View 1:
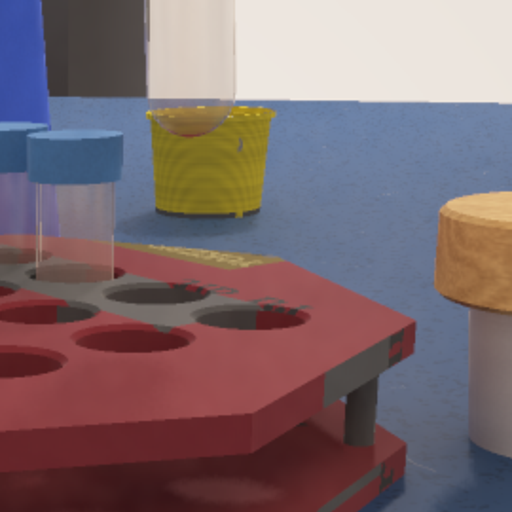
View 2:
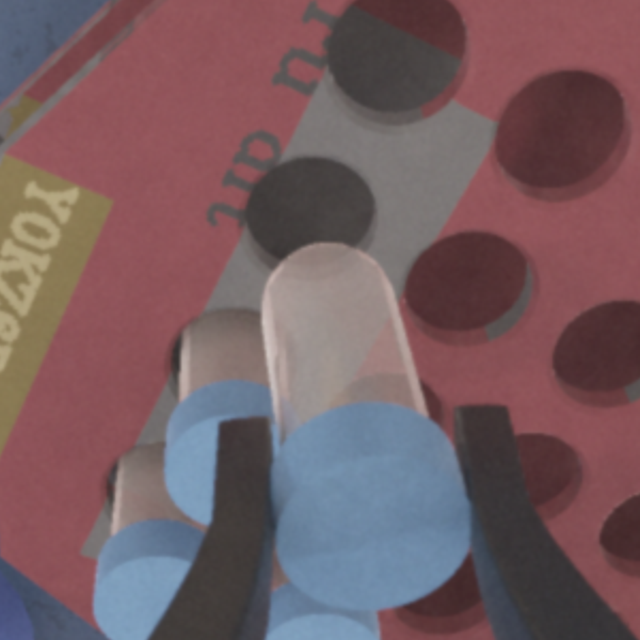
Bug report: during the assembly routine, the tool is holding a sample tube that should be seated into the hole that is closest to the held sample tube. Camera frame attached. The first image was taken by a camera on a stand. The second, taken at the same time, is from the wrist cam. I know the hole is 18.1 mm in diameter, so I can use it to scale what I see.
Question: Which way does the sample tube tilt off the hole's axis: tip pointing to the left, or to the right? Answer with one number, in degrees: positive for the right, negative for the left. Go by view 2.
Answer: -2
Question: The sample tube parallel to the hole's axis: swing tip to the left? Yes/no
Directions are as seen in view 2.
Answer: No
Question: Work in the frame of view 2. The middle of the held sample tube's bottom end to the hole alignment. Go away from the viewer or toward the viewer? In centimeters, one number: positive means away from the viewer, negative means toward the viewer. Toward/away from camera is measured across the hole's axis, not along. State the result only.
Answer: +0.62
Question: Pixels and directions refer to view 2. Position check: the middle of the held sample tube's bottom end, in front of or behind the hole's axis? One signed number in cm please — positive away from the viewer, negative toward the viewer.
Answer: -0.62
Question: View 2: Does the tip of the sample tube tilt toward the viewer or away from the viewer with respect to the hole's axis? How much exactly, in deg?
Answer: 2° toward
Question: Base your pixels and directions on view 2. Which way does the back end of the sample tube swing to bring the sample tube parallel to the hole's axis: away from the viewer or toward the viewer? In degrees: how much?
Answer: 2° toward
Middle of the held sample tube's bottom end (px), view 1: (192, 135)
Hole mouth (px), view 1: (155, 293)
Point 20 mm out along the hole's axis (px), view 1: (157, 181)
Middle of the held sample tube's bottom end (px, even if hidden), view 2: (322, 278)
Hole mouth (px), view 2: (311, 223)
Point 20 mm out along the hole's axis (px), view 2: (319, 294)
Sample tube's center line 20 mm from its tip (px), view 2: (341, 372)
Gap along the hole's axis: 2.81 cm
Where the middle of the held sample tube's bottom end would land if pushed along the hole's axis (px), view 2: (310, 179)
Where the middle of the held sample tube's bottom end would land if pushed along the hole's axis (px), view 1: (188, 295)
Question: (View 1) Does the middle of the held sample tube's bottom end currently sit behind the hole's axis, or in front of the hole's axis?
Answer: In front
